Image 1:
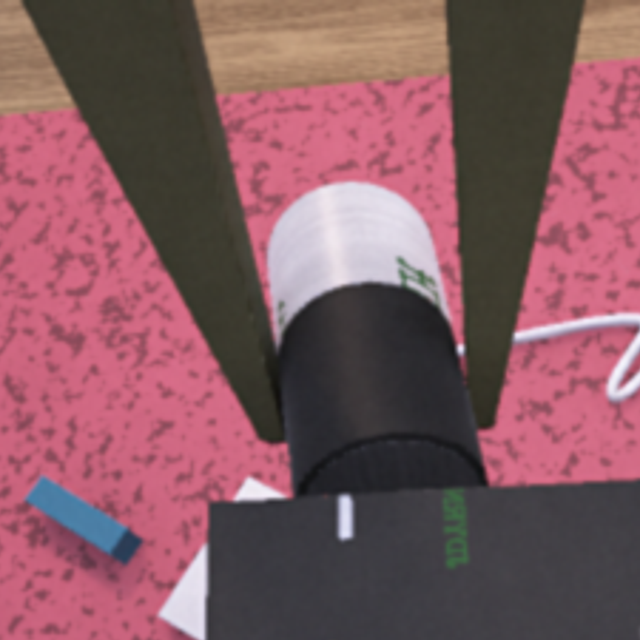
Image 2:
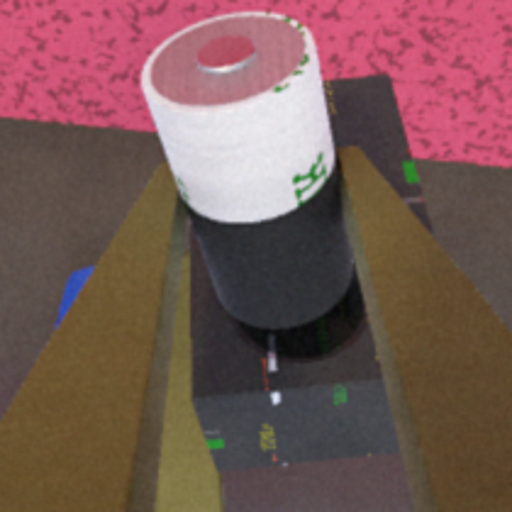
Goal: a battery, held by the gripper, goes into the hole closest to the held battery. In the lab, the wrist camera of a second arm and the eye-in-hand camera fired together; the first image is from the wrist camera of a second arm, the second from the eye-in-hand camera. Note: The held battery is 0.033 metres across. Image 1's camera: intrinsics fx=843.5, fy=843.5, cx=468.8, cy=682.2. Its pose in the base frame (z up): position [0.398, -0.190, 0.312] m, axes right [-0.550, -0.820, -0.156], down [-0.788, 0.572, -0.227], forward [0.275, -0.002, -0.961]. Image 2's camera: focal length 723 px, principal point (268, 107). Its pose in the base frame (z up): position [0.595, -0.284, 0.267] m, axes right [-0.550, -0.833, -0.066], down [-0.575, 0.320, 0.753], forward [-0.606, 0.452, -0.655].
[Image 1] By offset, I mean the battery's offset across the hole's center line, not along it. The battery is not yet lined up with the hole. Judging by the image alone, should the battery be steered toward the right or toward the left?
Toward the right

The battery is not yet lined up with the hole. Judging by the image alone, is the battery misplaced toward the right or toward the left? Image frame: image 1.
Toward the left

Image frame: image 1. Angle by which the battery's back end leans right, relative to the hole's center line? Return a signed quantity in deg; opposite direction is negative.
-6

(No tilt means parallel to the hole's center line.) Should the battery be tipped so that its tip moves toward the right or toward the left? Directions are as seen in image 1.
Its tip should move toward the left.

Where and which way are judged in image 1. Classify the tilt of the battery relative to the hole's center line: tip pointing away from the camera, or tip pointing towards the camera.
towards

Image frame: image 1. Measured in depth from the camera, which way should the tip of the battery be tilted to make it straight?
Away from the camera
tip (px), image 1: (393, 504)
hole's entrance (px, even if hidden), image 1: (416, 557)
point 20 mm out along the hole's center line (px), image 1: (411, 448)
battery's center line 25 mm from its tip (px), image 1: (374, 394)
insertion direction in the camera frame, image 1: [0.06, 0.97, -0.24]
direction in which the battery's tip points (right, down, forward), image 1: [0.17, 0.88, -0.43]
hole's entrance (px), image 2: (298, 288)
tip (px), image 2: (283, 270)
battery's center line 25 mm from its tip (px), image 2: (263, 194)
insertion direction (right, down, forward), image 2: [0.05, 0.66, 0.75]
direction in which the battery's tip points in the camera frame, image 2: [0.19, 0.78, 0.59]
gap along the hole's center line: 10 mm
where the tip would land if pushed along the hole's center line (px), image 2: (285, 289)
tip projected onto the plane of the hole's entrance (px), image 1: (395, 559)
